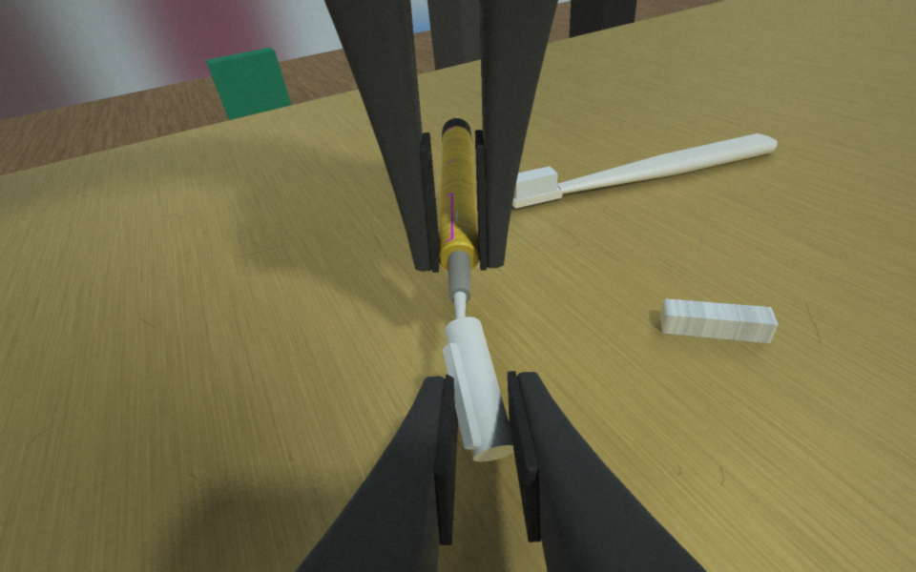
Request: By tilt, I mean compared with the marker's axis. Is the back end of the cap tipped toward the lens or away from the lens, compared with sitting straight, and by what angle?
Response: Away from the lens, 12°
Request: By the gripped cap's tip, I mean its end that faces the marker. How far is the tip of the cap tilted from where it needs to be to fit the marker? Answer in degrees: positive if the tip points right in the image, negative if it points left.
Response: -11°
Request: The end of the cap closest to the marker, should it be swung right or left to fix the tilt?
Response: It should be swung right.
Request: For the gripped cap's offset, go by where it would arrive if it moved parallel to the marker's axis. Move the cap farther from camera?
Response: Yes
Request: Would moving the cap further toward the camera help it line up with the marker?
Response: No
